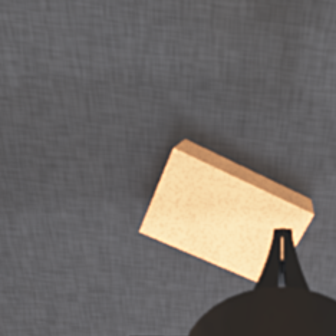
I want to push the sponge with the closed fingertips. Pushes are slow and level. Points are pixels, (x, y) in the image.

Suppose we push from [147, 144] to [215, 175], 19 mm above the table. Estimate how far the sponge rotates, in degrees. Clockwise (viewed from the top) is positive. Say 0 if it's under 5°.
15
